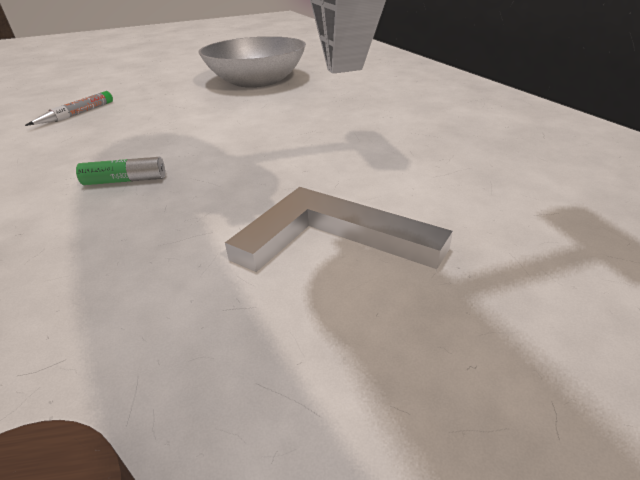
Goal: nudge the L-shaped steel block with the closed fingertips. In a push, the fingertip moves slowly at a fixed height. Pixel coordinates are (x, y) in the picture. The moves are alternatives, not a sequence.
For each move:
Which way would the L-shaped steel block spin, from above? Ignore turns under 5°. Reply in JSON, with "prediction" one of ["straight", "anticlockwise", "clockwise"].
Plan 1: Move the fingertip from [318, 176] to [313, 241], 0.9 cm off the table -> {"prediction": "anticlockwise"}
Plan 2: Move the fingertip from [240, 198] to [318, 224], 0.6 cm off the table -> {"prediction": "straight"}
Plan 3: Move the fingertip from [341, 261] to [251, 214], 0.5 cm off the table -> {"prediction": "clockwise"}
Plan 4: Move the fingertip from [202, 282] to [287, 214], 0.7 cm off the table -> {"prediction": "clockwise"}
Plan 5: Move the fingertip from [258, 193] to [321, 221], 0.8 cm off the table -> {"prediction": "straight"}
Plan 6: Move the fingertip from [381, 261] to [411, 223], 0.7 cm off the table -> {"prediction": "anticlockwise"}
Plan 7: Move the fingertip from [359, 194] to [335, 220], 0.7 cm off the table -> {"prediction": "straight"}
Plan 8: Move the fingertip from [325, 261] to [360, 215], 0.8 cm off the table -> {"prediction": "anticlockwise"}
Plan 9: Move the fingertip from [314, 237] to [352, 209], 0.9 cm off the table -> {"prediction": "straight"}
